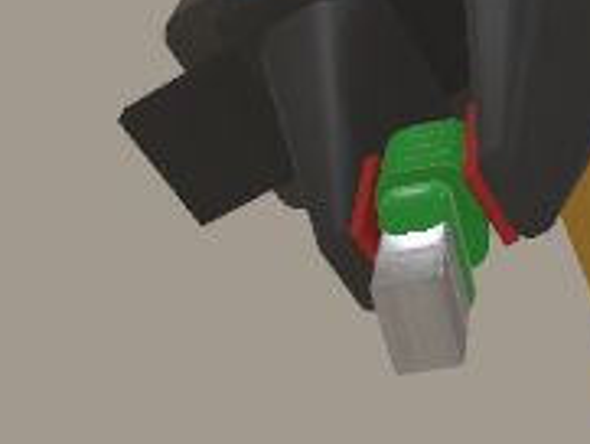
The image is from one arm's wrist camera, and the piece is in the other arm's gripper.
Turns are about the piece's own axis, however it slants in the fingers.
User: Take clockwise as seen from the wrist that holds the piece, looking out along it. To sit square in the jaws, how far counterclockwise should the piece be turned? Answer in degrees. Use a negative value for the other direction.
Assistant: -17
